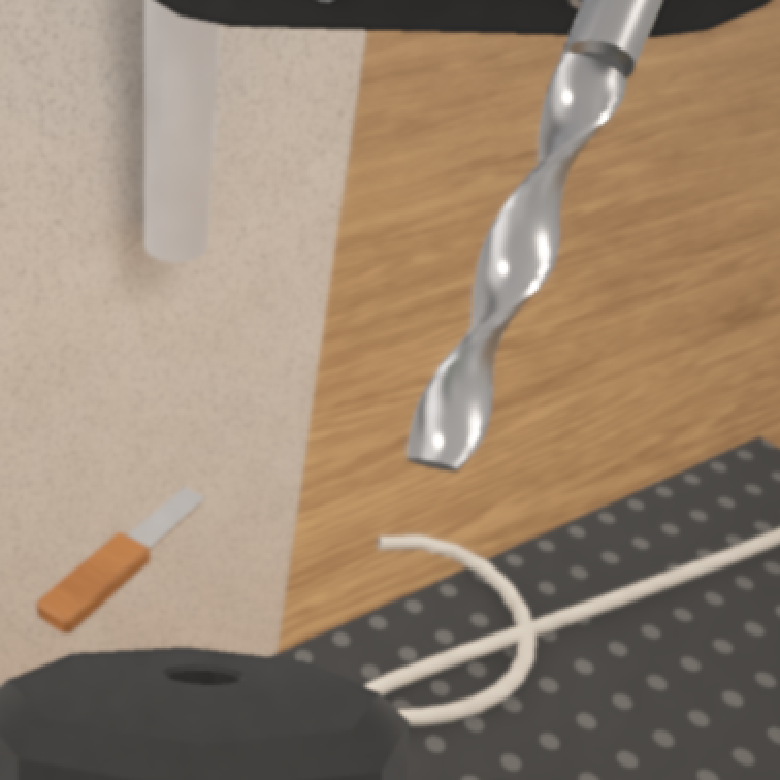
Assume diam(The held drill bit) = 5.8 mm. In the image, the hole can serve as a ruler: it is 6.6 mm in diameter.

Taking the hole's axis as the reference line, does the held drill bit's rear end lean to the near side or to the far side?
far side
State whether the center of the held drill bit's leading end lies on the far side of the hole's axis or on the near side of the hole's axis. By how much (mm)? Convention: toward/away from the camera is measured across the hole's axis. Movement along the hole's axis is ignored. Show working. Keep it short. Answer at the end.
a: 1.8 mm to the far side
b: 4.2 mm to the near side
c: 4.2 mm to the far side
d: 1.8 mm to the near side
Leading end at [431, 464], hole at [203, 674]
Gap along the axis ≈ 19.6 mm
Pushed straight in, it lands at [420, 702]
Its miss has a component of 11.9 px to the near side
Scale that way ≈ 2.85 px/mm
Offset = 11.9 / 2.85 = 4.2 mm
So: b
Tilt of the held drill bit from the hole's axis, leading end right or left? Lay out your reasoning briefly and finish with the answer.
Leading end at [431, 464]
30 mm back along its center line: [571, 123]
If it were straight, that would be at [449, 83]
The difference has a component of 134.7 px right
At about 13.29 px/mm, that's 134.7 / 13.29 = 10.1 mm
Its rear end leans asin(10.1 / 30) = 20° that way, so its leading end points left
So: left
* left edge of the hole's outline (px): [167, 671]
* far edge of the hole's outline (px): [207, 666]
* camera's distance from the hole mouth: 8.8 cm
